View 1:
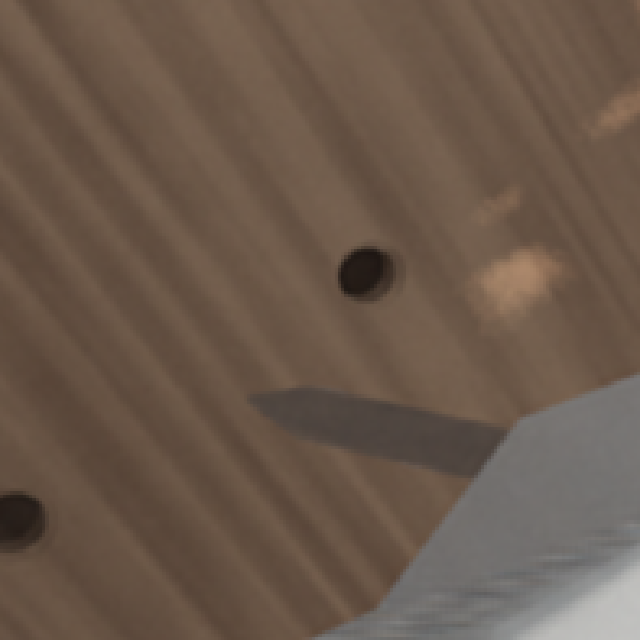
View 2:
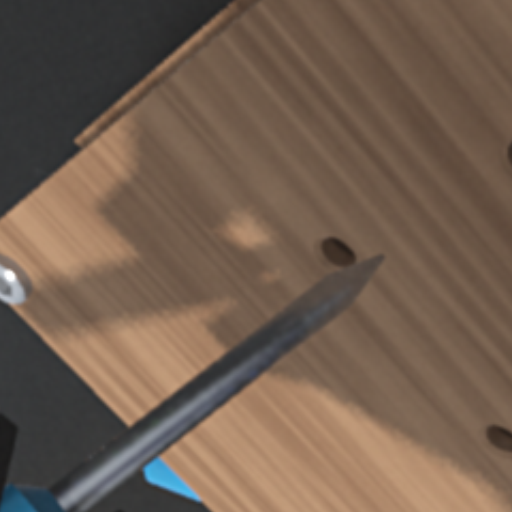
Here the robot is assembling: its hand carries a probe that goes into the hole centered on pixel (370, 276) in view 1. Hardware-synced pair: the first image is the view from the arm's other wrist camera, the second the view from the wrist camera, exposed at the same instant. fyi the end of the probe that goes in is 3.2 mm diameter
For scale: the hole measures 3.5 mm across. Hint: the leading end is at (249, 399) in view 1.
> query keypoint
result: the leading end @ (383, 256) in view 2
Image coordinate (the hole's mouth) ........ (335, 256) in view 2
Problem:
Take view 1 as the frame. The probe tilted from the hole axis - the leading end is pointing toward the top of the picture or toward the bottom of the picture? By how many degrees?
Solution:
down, 1 deg
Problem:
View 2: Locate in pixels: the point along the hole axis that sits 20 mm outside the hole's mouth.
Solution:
(213, 412)
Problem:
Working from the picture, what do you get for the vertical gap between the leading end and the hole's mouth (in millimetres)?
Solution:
4.6 mm
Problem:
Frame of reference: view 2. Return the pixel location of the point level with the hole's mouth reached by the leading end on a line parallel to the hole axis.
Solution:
(410, 220)
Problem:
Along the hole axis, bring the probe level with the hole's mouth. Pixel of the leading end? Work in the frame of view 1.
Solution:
(223, 378)
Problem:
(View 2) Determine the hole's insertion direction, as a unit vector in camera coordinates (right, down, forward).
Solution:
[0.55, -0.69, 0.48]
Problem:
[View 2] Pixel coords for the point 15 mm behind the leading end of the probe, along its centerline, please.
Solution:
(238, 368)
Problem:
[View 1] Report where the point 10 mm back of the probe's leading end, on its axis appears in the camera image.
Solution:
(375, 428)
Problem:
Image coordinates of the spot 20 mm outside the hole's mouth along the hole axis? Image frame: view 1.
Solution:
(512, 359)
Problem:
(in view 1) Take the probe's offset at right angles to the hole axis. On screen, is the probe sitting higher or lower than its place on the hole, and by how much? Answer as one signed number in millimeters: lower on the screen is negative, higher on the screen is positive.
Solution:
-4.4 mm
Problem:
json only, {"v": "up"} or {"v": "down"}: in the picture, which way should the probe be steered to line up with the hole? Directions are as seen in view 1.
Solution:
{"v": "up"}
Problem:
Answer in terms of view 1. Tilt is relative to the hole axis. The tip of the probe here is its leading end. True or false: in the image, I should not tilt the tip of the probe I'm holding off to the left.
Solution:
True
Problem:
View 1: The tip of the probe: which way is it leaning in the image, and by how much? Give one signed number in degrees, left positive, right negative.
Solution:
21°
